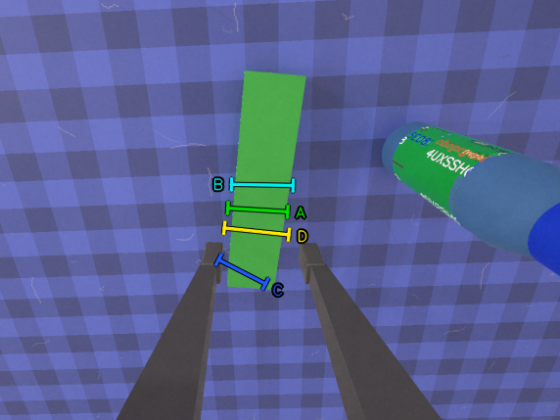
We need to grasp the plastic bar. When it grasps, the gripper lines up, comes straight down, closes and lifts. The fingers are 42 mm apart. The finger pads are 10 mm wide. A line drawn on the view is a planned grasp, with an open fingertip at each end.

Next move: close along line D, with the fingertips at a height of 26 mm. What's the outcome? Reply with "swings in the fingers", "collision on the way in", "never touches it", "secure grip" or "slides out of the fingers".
never touches it
